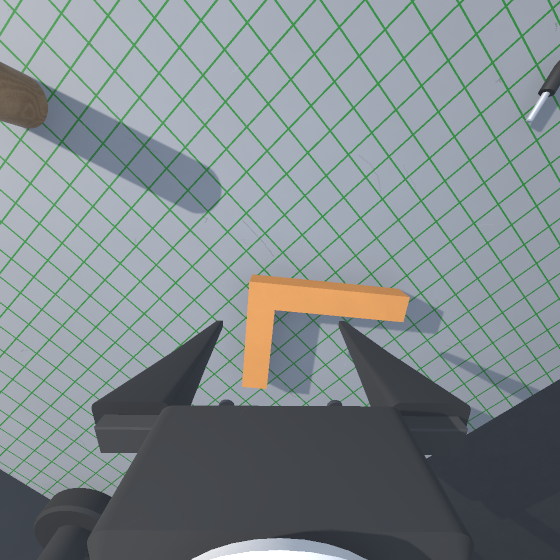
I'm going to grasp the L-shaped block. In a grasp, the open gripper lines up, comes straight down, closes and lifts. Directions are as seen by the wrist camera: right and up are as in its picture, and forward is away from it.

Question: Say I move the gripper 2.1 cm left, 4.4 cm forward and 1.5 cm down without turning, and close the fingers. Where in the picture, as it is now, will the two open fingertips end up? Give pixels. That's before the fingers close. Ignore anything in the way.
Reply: (208, 332) and (300, 332)

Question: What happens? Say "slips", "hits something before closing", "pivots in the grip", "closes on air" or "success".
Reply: success
